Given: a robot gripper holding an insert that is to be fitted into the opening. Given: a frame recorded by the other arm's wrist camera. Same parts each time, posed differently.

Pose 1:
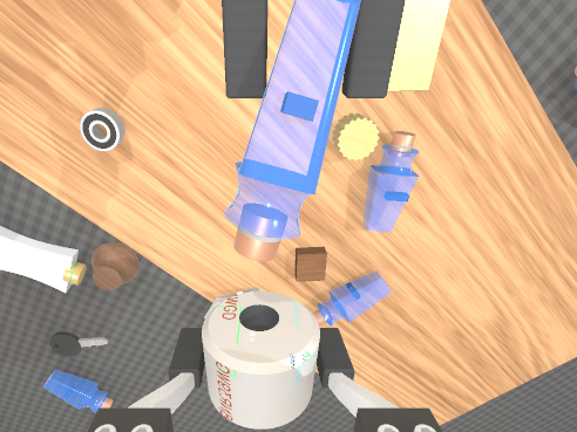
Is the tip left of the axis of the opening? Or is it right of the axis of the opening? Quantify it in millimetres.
left, 1 mm
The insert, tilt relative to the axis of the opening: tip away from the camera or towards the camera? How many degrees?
towards, 8°
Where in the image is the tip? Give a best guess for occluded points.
(254, 251)
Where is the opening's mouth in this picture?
(259, 317)
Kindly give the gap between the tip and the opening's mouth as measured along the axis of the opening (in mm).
22 mm

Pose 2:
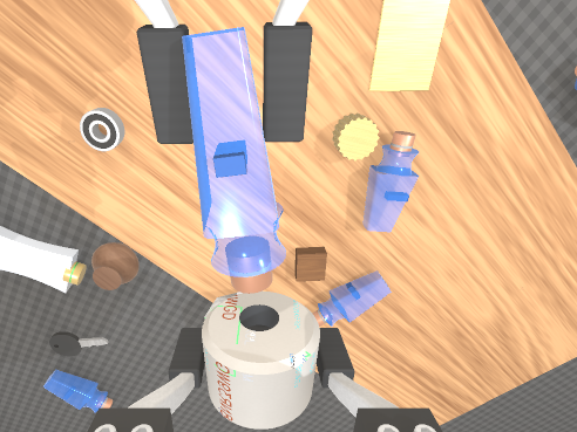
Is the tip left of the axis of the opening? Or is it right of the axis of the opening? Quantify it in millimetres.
left, 2 mm
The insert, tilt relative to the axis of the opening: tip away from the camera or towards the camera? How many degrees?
towards, 1°
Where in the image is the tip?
(252, 281)
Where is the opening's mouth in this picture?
(259, 317)
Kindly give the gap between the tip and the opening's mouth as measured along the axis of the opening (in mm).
13 mm

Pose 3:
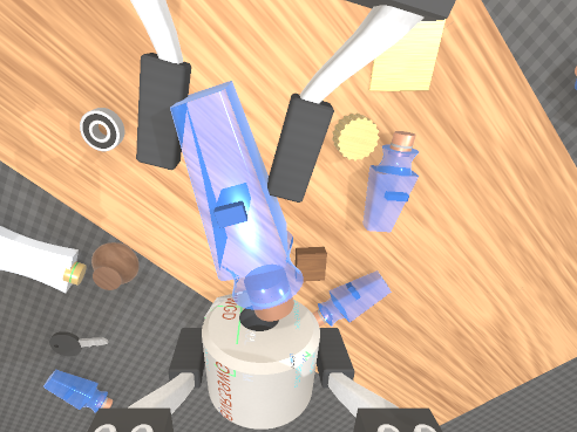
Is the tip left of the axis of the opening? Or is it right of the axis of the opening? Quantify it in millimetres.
right, 5 mm
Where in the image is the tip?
(274, 307)
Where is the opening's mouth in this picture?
(259, 317)
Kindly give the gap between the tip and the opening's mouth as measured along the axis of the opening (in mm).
4 mm
